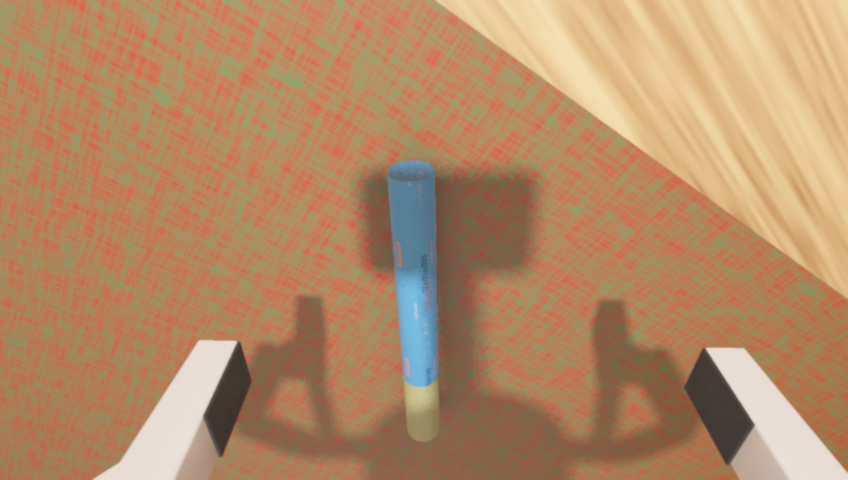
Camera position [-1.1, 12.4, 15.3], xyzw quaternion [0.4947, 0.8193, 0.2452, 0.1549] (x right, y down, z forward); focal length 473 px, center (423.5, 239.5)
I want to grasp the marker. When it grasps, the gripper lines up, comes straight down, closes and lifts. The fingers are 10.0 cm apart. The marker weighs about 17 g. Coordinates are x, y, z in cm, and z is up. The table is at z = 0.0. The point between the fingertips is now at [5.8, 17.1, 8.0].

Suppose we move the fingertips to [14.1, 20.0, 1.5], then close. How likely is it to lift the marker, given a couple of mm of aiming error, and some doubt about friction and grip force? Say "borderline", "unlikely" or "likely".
unlikely

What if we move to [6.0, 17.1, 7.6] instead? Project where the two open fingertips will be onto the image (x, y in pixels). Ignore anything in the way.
[249, 353] and [677, 359]

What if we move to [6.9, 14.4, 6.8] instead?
[140, 315] and [553, 321]

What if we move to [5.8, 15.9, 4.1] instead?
[251, 243] and [599, 248]

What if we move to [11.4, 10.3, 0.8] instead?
[89, 246] and [356, 250]
